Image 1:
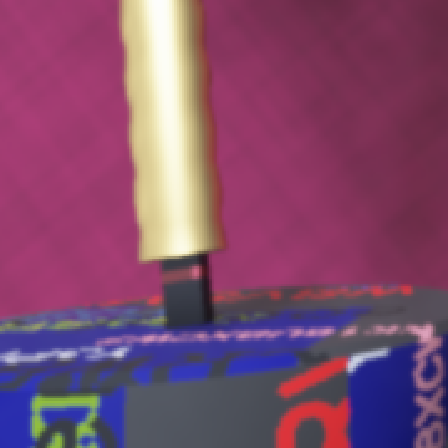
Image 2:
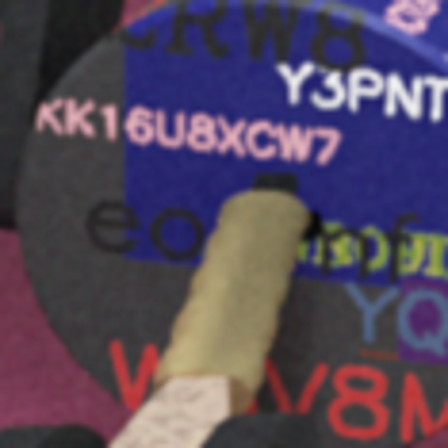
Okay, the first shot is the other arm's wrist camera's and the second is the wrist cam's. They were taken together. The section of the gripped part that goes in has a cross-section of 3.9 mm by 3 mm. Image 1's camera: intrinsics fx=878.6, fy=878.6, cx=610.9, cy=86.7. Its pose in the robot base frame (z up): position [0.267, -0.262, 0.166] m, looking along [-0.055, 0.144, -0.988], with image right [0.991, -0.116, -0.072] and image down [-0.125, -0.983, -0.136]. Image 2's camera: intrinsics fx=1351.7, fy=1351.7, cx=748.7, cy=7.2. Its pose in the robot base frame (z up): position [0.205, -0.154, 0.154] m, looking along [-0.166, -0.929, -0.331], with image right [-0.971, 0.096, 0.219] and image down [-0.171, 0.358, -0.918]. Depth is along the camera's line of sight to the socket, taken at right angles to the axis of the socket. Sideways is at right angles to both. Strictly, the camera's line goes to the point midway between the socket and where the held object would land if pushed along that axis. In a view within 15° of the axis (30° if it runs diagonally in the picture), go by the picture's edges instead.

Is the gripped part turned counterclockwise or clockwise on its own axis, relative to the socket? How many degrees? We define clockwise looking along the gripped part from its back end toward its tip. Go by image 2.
3 deg counterclockwise
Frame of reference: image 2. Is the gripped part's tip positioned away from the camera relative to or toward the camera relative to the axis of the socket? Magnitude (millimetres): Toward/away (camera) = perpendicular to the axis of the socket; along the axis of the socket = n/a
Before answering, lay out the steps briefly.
Image 2: tip at [276, 181], socket at [299, 222]
Image 1: tip at [190, 325], socket at [188, 322]
Let g be the gap along the axis, d the offset away from image 2's camera, and s the offset to the right in image 2
s ≈ -3.7 mm
In image 2 it looks -2.1 mm out along the axis: 0.52 g + 0.85 d + 0.02 s = -2.1
In image 1 it looks -0.2 mm out along the axis: 0.99 g + 0.08 d + 0.11 s = -0.2
Solving: g = 0.4 mm, d = -2.6 mm
Answer: 2.6 mm toward
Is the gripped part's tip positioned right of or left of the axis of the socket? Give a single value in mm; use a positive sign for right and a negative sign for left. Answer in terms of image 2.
-3.7
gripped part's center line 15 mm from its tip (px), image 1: [175, 156]
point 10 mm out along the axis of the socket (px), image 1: [189, 213]
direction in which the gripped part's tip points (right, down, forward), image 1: [0.17, 0.97, -0.16]
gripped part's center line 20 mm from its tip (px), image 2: [232, 310]
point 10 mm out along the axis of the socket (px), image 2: [264, 275]
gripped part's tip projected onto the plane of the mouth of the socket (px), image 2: [278, 180]
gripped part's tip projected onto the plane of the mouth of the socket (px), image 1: [190, 329]
